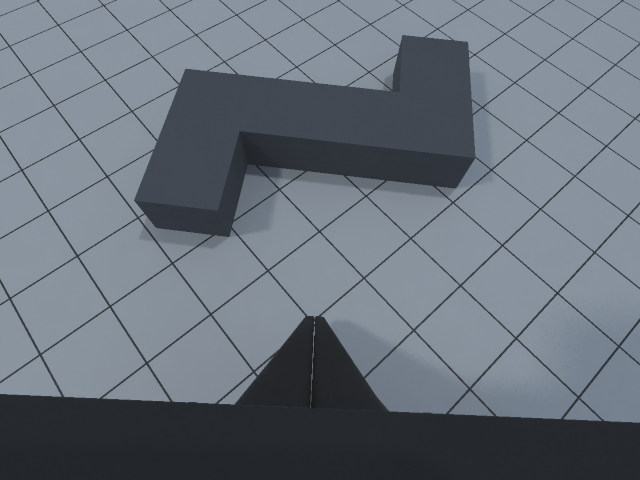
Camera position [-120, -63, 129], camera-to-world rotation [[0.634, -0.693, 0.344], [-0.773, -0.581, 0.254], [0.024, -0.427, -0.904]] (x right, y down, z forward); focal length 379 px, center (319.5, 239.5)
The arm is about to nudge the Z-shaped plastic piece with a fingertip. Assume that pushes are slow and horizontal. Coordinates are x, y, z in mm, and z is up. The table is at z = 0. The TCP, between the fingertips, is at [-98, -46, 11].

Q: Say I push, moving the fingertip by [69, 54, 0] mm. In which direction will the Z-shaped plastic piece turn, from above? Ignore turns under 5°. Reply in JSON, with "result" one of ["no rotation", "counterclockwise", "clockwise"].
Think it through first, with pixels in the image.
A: The push goes from [314, 320] to [320, 109].
In the image, it goes mostly up.
The center of mass is at [321, 129].
The push's line passes through the center of mass.
Pushing up, through the center of mass, slides it with almost no turn.
Answer: {"result": "no rotation"}

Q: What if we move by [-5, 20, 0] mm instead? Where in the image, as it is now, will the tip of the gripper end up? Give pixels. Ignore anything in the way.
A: [257, 293]

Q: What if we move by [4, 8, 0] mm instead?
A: [302, 294]

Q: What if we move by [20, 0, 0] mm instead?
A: [353, 274]

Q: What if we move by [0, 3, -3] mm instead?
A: [308, 318]

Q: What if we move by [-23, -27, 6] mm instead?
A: [339, 449]
